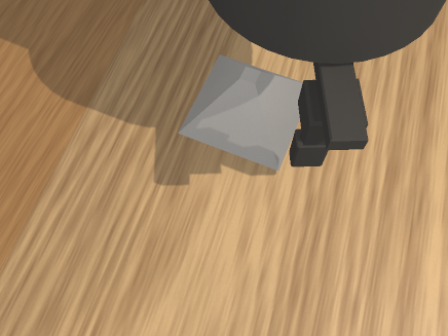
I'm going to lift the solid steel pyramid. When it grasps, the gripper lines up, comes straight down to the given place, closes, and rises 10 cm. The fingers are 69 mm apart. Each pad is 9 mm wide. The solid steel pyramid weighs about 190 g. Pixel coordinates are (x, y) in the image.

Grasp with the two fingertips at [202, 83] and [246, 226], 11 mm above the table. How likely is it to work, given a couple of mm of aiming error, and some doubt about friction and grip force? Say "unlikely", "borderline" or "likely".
unlikely
